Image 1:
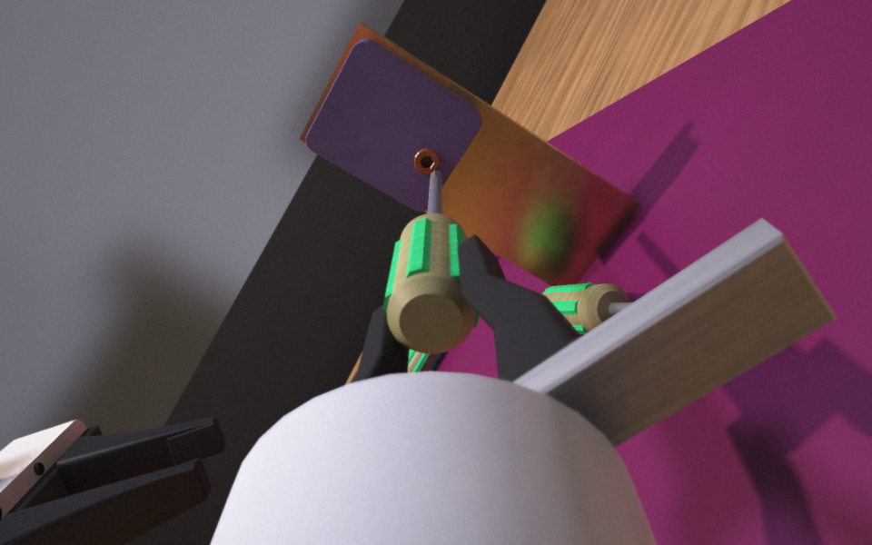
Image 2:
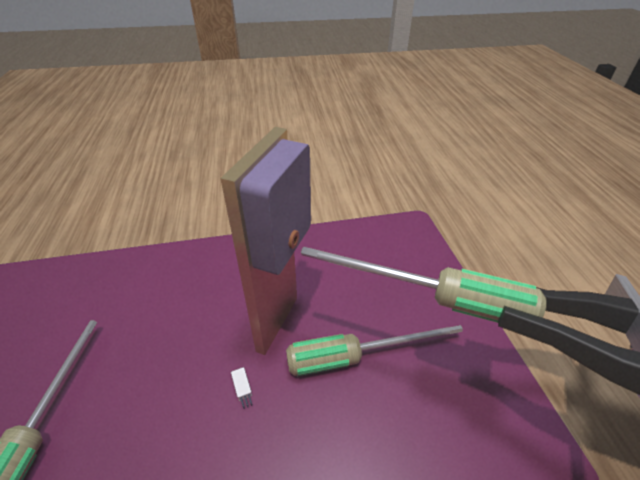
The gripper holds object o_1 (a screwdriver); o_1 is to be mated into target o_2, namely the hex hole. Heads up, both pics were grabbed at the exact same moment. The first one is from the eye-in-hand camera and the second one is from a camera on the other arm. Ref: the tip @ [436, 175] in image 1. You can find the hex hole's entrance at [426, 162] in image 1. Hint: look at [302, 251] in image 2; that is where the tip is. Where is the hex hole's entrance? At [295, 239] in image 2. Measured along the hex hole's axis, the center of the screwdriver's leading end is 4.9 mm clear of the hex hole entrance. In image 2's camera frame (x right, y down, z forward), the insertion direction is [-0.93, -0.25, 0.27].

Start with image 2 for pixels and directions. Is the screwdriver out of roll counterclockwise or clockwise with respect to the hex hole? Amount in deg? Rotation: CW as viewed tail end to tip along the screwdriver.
Clockwise, 18°

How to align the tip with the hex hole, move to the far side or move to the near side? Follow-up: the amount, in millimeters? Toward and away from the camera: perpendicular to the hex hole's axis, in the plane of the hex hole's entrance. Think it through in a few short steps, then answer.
Image 2: tip at [302, 251], hex hole at [295, 239]
Image 1: tip at [436, 175], hex hole at [426, 162]
Let g be the gap along the axis, d the offset away from image 2's camera, and s the offset downward in image 2
s ≈ 5.1 mm
In image 2 it looks 5.6 mm out along the axis: 0.94 g + 0.33 d = 5.6
In image 1 it looks 4.3 mm across the axis (right is positive): 0.96 d + 0.27 s = 4.3
Solving: g = 4.9 mm, d = 3.0 mm
=> Near side, 3.0 mm

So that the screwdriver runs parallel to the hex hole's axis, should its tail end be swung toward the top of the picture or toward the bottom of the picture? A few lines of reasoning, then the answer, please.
Tip at [302, 251]
50 mm back along its center line: [386, 271]
If it were straight, that would be at [385, 274]
The difference has a component of 2.8 px toward the top of the picture
At about 1.82 px/mm, that's 2.8 / 1.82 = 1.5 mm
Its tail end leans asin(1.5 / 50) = 2° that way, so its tip points toward the bottom of the picture
=> Down
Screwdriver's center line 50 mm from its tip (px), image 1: [434, 213]
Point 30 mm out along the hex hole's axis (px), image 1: [425, 183]
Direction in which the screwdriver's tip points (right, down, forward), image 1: [0.01, -0.41, 0.91]
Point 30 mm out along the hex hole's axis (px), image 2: [344, 253]
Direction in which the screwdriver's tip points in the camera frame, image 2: [-0.94, -0.22, 0.27]
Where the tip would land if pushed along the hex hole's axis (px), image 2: [294, 248]
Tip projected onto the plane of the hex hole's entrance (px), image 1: [436, 172]
